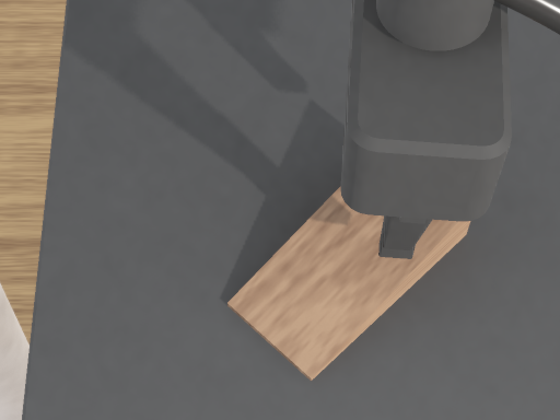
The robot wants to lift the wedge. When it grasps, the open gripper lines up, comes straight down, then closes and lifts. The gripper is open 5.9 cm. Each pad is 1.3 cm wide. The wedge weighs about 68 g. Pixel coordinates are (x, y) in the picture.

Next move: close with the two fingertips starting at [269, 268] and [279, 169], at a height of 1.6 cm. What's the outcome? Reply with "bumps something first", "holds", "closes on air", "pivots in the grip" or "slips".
closes on air
